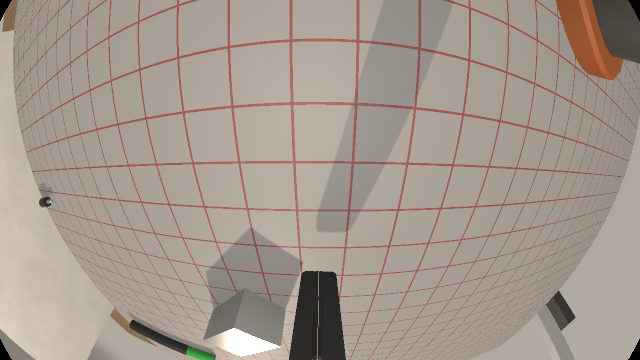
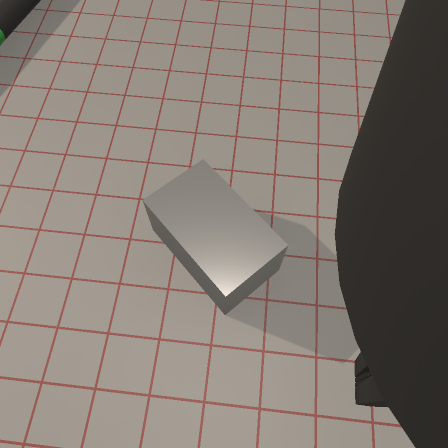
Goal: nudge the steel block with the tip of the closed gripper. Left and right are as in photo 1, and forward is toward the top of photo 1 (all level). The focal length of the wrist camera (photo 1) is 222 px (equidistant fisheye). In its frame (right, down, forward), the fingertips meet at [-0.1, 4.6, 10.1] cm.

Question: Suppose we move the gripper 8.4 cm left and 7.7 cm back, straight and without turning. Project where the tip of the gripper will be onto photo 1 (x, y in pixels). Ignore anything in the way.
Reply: [213, 322]

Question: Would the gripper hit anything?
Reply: Yes.

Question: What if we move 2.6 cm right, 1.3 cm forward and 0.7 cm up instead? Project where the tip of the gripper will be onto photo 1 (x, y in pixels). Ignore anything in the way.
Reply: [379, 266]

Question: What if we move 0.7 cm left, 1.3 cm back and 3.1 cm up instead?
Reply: [302, 342]

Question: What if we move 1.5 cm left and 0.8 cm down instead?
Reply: [289, 261]
